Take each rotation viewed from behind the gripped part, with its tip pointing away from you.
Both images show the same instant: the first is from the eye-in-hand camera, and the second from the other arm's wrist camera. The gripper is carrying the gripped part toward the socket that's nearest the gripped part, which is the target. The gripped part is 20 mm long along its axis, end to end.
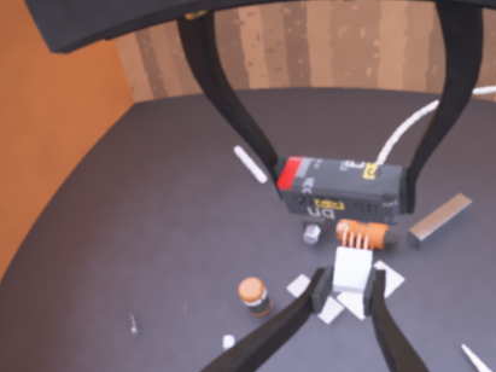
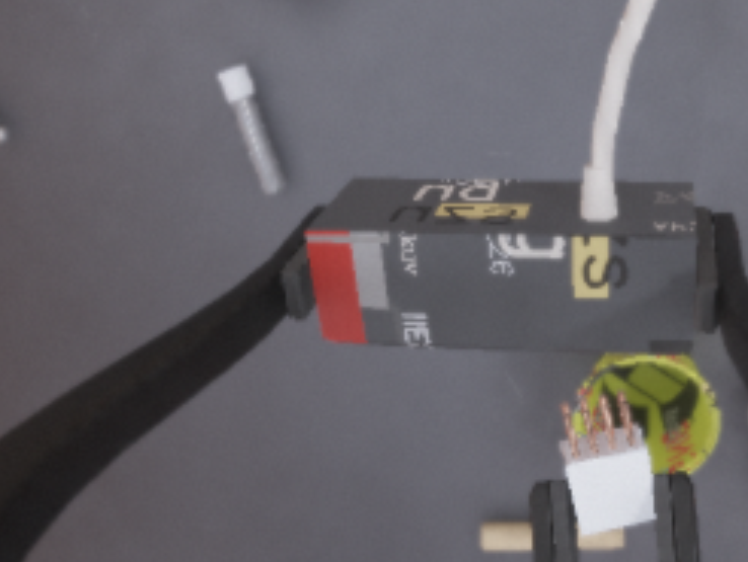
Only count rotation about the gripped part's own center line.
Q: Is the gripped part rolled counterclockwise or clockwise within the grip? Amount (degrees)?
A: 13.9° clockwise
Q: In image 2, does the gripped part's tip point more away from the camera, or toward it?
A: toward
